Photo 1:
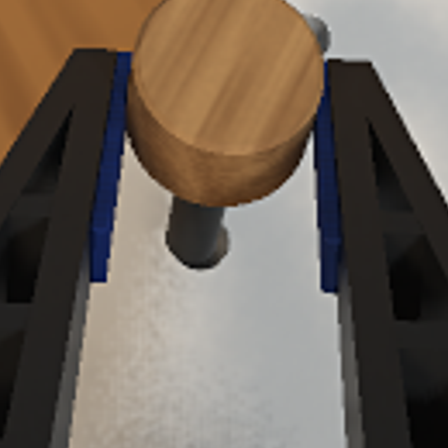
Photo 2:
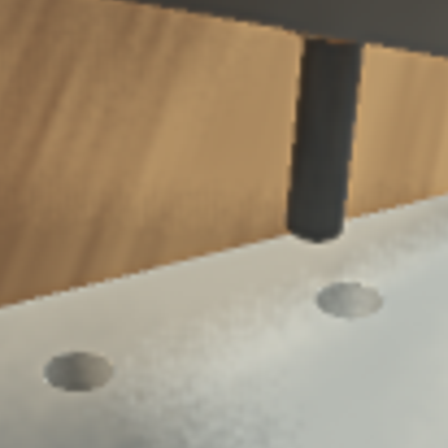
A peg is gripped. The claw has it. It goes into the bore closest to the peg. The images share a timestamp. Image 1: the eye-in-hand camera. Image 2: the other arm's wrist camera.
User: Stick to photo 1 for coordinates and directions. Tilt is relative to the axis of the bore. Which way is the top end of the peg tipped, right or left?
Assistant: It's tipped right.
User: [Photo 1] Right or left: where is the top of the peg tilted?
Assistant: right
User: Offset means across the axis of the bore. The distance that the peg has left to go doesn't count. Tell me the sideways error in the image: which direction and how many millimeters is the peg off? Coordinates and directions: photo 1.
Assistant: Left, 1 mm
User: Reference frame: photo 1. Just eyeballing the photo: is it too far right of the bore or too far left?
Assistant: It's too far left.
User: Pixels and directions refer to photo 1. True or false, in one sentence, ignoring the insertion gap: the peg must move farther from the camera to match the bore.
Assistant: True, it must move farther from the camera.
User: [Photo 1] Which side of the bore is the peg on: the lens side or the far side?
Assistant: the lens side
